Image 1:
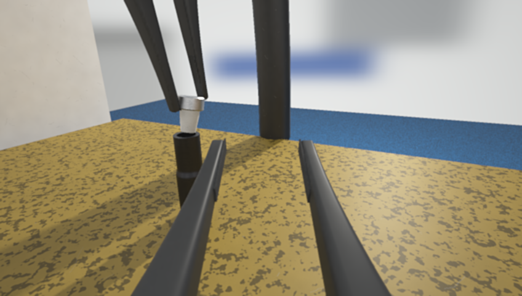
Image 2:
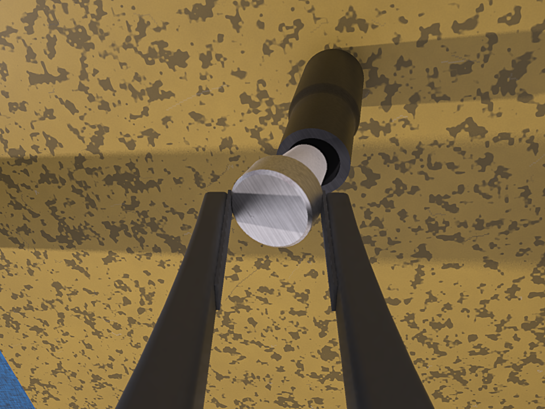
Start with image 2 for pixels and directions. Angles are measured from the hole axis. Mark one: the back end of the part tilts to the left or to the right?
left
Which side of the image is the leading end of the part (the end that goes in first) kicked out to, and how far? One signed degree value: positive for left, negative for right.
-12°
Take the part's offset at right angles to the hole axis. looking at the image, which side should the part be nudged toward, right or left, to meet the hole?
right
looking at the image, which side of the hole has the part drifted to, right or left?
left
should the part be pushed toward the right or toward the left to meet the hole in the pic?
toward the right
